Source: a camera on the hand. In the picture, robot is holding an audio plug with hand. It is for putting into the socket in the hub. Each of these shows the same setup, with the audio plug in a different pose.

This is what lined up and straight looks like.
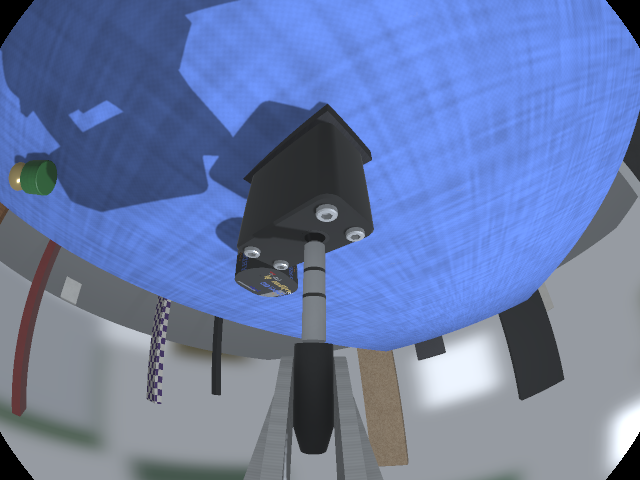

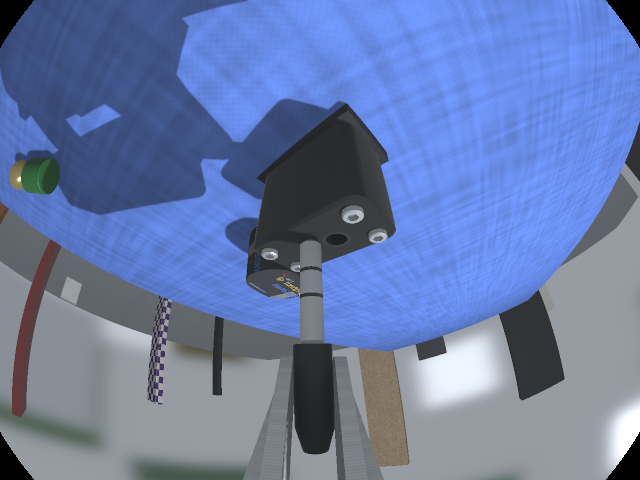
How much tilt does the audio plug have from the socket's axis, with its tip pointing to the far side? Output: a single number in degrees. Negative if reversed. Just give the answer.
-1

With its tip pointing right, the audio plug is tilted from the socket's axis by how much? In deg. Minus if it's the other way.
-2

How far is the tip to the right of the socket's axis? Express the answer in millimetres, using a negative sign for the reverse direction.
-8.0
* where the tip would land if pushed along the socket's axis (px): (310, 239)

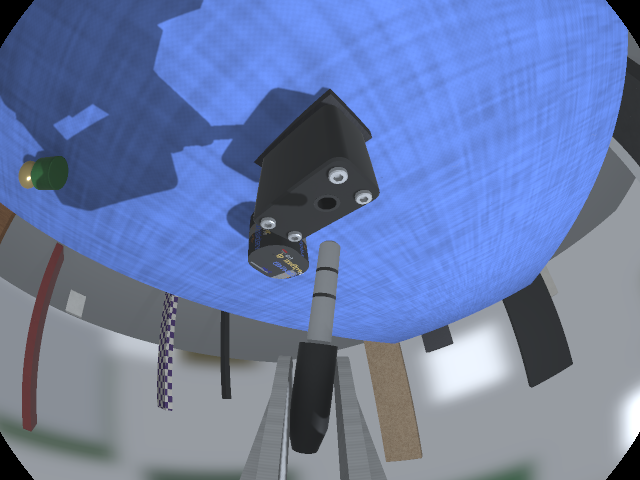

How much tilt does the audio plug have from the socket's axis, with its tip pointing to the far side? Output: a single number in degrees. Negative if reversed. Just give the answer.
0

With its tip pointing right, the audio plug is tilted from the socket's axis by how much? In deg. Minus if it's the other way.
10

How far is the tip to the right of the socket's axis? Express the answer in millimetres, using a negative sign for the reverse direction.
0.0

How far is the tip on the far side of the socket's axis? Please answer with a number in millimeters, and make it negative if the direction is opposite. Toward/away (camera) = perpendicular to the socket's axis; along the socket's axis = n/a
0.0
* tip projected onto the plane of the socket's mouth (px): (326, 203)

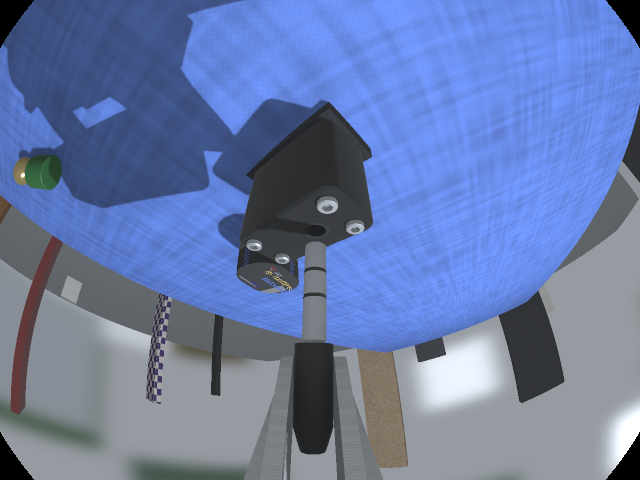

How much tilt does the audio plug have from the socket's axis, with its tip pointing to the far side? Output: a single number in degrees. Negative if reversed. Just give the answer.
0

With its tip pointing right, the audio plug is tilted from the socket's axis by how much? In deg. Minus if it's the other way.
0

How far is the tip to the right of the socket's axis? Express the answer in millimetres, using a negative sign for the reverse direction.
0.1

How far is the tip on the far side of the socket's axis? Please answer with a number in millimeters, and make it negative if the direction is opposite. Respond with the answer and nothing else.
-0.1
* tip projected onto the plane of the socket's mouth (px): (316, 230)

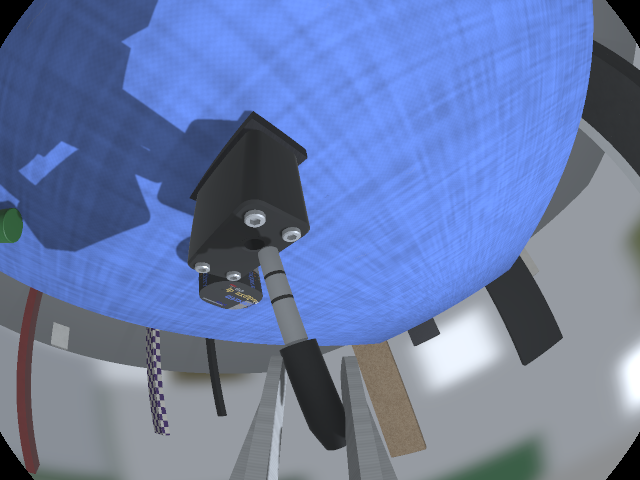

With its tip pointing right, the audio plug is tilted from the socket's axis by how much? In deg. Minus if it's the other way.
-10

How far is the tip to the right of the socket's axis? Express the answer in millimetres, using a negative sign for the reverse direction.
3.8

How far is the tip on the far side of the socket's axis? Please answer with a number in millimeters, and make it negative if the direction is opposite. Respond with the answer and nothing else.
-1.1
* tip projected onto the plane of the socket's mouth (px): (266, 242)

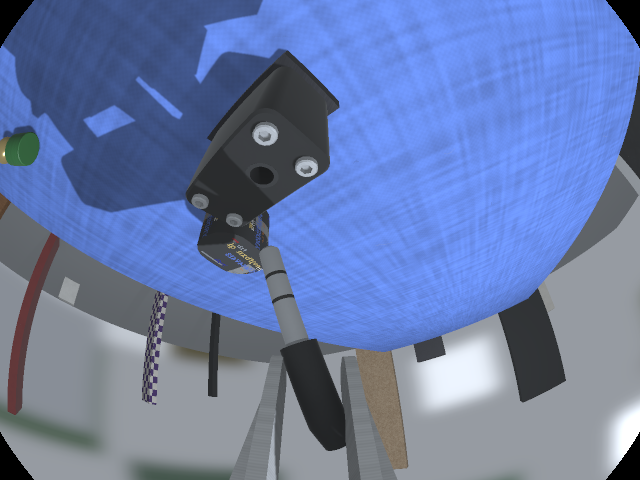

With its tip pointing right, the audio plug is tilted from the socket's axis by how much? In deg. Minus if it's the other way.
-19

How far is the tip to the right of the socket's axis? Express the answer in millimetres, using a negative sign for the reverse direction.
5.6

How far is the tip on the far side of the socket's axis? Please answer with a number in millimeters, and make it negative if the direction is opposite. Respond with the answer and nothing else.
19.2
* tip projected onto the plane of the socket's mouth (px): (272, 220)

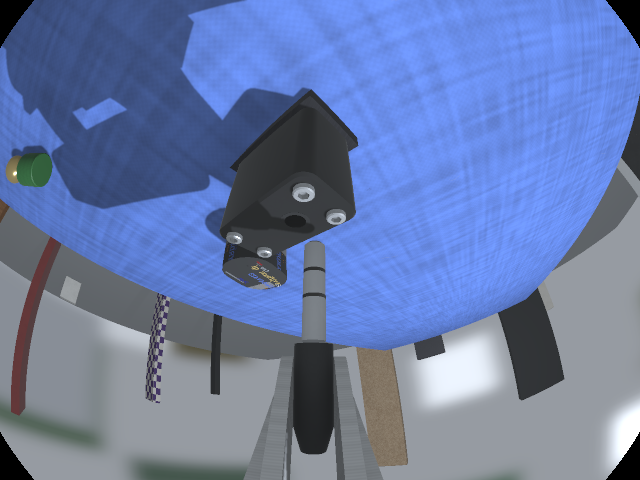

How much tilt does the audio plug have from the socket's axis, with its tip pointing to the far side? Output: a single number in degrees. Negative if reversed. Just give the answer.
0

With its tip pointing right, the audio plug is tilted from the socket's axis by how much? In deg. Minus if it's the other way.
0

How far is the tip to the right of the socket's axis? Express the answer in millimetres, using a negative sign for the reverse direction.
6.2

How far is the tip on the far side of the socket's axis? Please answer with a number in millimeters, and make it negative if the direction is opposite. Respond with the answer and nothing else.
4.1
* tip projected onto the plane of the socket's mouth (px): (314, 229)

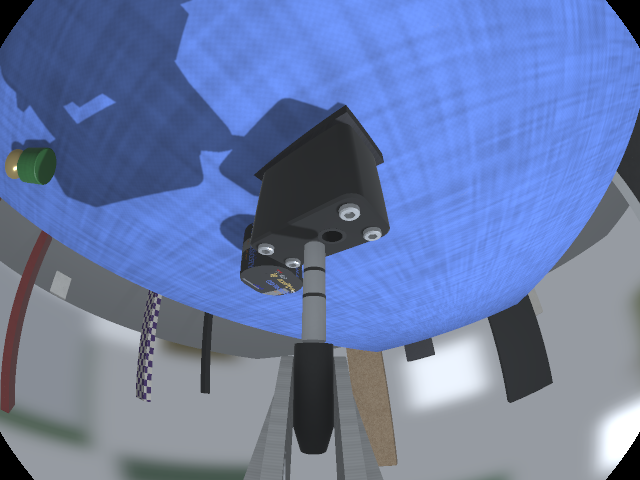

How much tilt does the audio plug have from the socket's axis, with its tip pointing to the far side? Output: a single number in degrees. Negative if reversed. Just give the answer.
0

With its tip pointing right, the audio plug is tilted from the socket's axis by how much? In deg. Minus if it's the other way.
0

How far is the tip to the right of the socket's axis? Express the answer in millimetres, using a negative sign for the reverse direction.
-5.4

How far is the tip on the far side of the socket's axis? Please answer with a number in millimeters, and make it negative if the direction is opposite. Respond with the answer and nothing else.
-0.6
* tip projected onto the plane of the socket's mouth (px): (314, 235)
